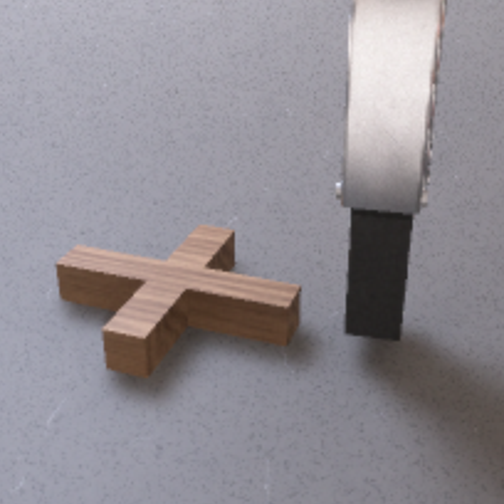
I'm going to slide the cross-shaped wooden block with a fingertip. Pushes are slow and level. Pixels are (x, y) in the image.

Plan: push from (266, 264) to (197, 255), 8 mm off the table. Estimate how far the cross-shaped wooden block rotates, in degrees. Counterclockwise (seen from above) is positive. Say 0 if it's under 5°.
25
